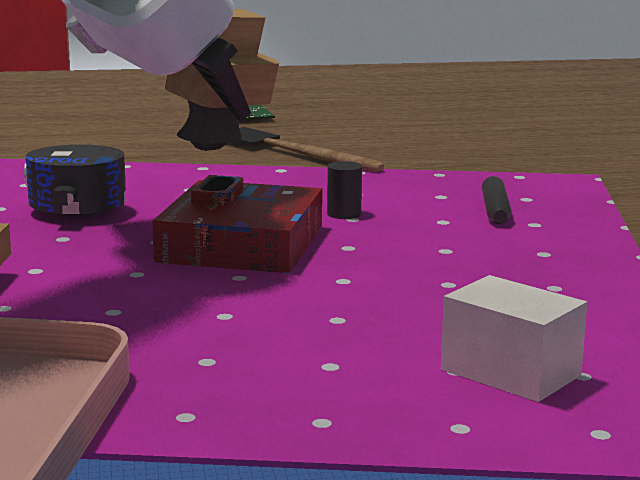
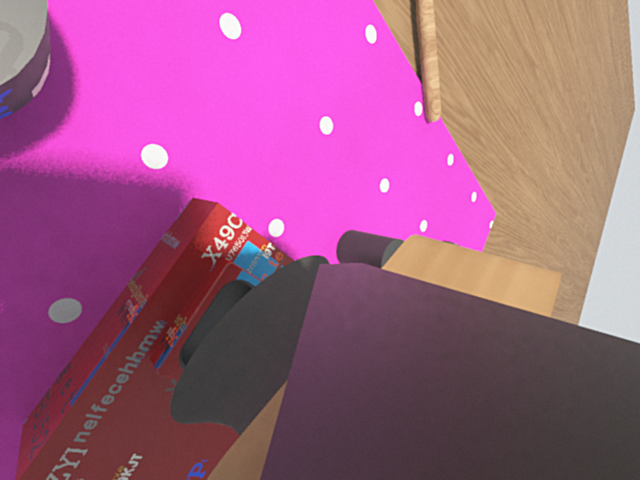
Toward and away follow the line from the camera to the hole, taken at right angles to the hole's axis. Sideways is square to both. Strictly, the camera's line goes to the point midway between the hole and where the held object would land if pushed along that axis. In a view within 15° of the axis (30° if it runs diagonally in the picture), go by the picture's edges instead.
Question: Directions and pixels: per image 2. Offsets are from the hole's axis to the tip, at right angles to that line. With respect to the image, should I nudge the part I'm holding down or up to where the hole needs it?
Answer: down
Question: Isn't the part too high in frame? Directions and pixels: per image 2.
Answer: Yes
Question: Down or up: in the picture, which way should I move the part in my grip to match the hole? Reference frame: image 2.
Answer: down
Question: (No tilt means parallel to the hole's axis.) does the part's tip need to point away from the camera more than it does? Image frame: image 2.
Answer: yes
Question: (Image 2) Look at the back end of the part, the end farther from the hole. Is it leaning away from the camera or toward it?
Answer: Away
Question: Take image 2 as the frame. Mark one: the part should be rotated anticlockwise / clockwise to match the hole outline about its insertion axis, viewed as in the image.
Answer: anticlockwise
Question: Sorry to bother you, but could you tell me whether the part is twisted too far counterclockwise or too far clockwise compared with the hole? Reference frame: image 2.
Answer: Clockwise
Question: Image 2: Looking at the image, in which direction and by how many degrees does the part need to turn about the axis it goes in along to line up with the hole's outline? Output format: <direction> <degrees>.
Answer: counterclockwise 26
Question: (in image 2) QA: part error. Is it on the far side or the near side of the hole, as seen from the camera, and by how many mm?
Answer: Near side, 9.5 mm
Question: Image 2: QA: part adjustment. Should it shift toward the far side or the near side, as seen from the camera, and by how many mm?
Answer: Far side, 9.5 mm
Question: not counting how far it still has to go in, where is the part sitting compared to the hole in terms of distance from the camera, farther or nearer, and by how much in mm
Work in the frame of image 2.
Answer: nearer, 9.5 mm
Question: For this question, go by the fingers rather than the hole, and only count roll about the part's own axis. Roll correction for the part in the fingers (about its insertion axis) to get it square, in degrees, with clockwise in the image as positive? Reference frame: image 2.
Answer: 17°
